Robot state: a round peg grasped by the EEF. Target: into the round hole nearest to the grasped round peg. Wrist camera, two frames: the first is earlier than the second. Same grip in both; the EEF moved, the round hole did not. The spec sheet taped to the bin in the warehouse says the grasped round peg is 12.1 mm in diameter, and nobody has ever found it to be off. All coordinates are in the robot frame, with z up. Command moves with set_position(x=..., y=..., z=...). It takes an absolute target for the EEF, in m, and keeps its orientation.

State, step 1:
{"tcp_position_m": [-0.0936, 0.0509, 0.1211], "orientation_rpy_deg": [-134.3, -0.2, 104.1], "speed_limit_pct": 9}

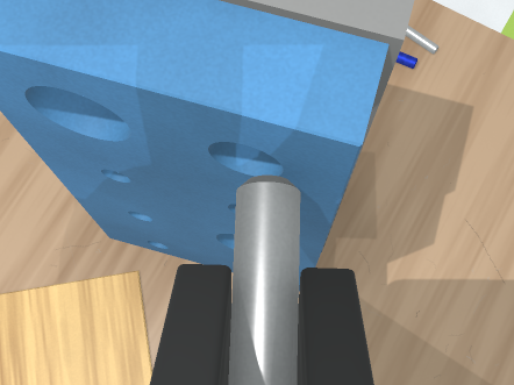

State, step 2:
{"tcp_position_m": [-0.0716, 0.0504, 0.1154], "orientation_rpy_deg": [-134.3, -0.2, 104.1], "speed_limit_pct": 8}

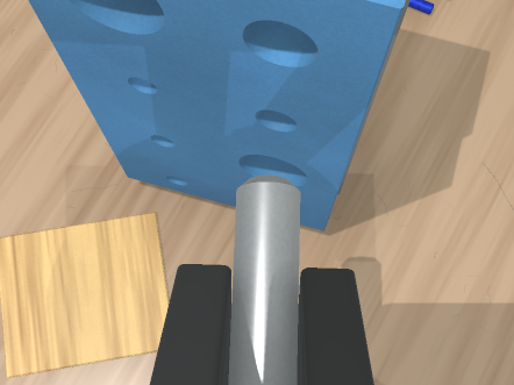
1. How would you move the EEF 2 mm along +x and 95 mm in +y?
set_position(x=-0.0696, y=0.1454, z=0.1154)
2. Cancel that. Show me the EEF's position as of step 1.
[-0.0936, 0.0509, 0.1211]
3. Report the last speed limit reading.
8%
